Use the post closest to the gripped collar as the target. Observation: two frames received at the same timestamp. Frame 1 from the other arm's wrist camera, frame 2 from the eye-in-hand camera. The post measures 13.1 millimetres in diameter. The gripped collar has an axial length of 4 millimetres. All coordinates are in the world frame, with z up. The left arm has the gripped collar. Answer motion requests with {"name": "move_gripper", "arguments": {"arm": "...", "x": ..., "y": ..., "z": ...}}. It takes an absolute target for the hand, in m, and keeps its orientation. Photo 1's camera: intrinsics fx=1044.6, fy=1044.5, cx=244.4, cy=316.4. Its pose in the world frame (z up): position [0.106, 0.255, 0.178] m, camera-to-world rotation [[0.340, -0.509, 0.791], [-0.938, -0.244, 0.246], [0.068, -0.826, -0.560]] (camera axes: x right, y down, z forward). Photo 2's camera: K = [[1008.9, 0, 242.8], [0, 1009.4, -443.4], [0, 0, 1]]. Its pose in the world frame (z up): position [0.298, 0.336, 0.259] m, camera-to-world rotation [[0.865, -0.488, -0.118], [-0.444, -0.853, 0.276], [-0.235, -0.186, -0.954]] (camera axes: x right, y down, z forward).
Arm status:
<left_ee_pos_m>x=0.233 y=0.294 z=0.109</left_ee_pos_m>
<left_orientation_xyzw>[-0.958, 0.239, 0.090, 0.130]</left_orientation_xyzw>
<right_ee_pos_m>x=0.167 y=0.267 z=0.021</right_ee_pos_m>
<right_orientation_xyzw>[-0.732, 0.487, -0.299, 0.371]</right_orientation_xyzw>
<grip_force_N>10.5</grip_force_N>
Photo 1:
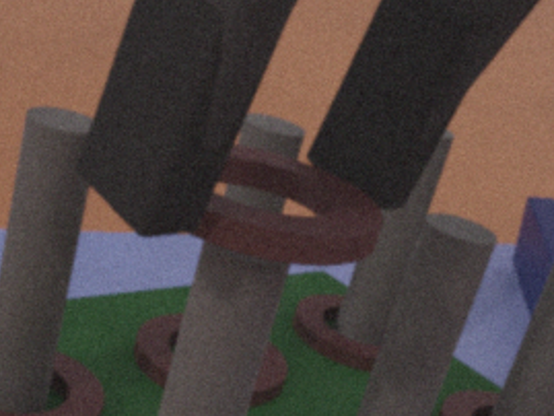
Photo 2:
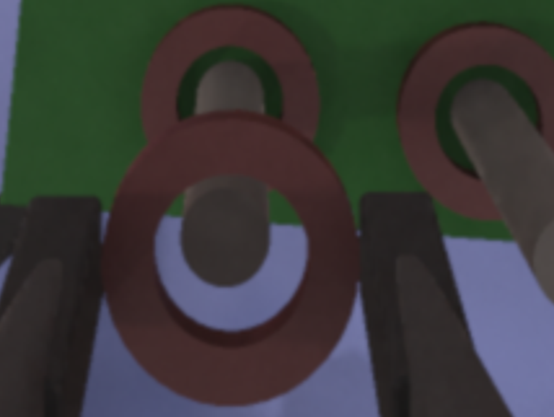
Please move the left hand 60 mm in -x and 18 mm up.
{"name": "move_gripper", "arguments": {"arm": "left", "x": 0.173, "y": 0.294, "z": 0.127}}
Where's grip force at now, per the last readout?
10.5 N
